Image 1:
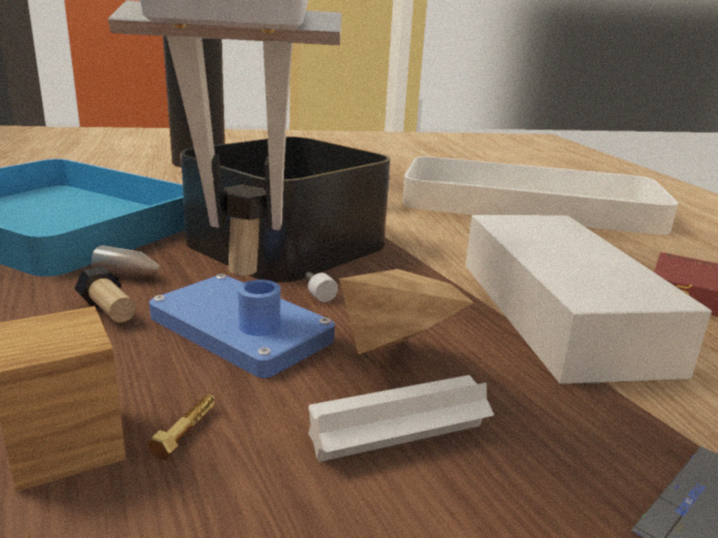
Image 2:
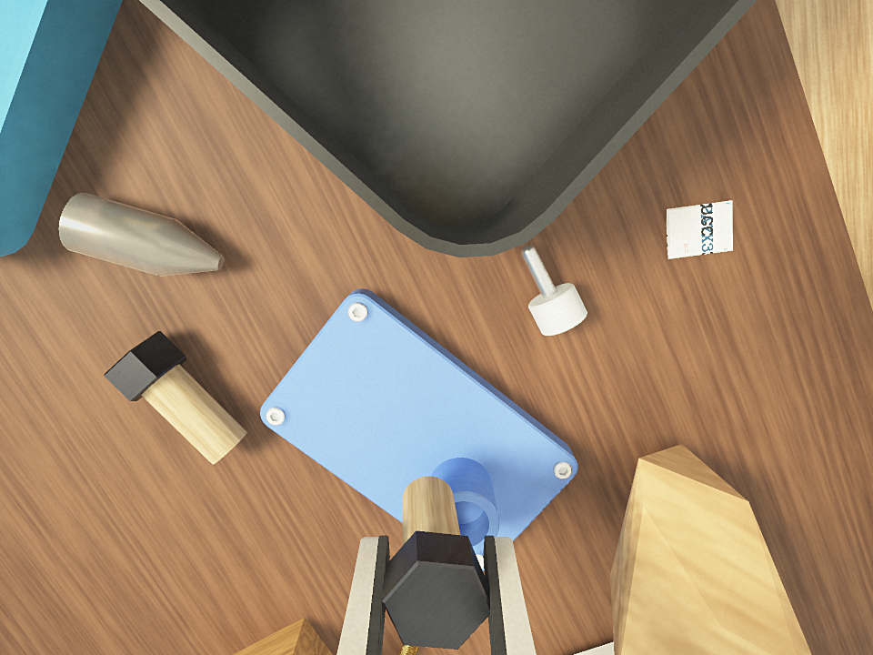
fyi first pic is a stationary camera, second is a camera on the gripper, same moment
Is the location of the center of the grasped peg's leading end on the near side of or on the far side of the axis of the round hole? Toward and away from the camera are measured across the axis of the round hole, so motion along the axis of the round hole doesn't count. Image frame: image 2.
near side

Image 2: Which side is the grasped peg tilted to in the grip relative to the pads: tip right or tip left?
left

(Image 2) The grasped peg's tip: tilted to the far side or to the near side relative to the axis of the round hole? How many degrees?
near side, 0.3 degrees

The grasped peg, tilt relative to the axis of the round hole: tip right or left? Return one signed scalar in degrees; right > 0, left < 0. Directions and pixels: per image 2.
-3.7

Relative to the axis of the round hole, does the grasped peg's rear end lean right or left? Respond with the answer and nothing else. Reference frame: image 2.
right

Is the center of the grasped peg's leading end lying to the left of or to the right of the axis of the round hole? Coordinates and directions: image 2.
left

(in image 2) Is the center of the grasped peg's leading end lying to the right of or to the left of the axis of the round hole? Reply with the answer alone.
left
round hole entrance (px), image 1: (259, 287)
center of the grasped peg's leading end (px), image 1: (242, 269)
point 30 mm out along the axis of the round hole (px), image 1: (258, 232)
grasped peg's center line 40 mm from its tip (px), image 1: (246, 195)
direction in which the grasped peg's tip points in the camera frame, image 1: [-0.12, 0.92, 0.38]
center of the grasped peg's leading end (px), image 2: (427, 499)
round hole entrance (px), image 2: (463, 524)
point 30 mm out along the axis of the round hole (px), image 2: (469, 596)
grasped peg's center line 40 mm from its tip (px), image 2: (437, 599)
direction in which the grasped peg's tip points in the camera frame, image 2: [-0.06, -0.23, 0.97]
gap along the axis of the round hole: 5 mm
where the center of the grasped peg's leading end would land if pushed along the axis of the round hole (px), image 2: (428, 490)
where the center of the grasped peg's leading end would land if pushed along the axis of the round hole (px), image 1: (242, 278)
